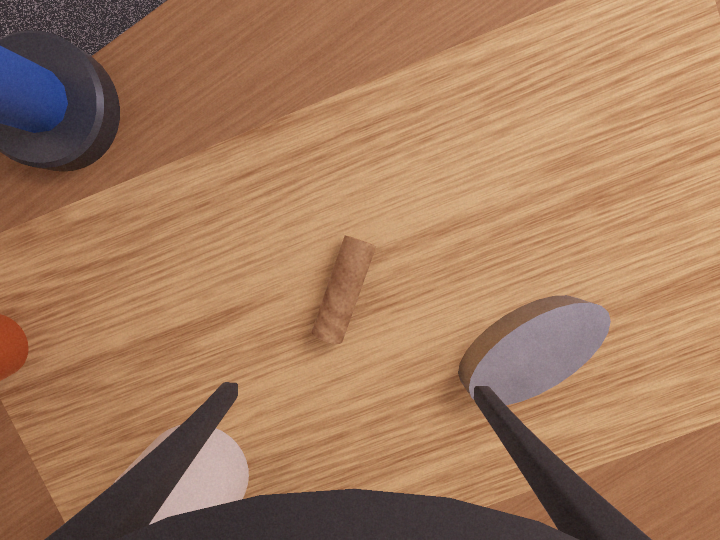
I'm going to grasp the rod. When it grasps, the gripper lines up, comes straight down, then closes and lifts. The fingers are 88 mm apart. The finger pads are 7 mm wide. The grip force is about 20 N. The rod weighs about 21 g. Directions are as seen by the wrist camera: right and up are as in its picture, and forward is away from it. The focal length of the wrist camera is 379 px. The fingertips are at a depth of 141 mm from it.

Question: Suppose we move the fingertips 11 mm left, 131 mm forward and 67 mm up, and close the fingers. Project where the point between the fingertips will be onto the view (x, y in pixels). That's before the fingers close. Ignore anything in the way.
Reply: (342, 239)

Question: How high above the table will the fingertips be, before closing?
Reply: 14 mm

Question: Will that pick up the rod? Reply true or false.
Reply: false

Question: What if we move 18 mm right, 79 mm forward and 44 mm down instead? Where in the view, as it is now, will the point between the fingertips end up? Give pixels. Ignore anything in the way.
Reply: (388, 423)

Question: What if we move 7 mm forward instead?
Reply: (356, 386)

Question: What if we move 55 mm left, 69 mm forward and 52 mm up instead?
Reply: (258, 257)

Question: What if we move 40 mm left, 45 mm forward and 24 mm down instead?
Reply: (275, 410)

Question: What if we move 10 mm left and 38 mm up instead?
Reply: (328, 290)

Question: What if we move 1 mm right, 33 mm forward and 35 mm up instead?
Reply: (359, 292)

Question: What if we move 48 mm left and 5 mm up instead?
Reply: (227, 378)

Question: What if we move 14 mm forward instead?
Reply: (356, 380)
